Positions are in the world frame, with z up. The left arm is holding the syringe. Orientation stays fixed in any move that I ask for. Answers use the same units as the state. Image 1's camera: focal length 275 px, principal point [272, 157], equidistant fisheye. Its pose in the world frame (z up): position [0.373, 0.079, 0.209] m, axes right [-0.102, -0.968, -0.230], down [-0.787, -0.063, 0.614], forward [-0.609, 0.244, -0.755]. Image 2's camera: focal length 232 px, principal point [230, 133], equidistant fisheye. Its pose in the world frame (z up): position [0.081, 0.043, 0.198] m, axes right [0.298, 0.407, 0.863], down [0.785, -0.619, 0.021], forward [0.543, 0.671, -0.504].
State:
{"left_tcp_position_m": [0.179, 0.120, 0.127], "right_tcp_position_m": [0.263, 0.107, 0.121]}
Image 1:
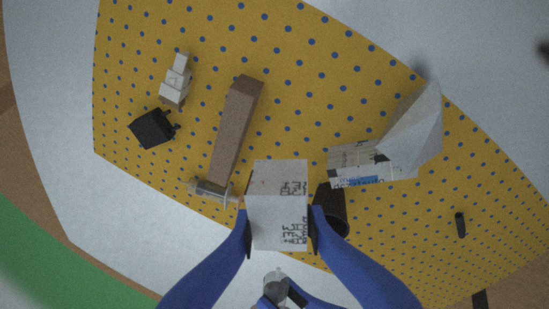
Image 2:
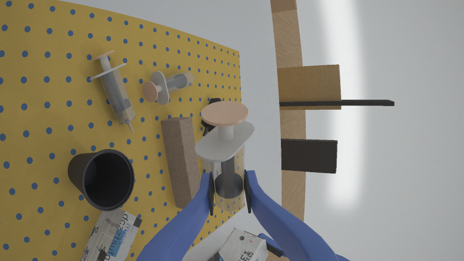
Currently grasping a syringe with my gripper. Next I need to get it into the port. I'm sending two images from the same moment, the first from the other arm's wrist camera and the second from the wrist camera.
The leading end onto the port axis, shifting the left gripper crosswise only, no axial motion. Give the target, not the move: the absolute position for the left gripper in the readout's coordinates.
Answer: [0.179, 0.119, 0.129]
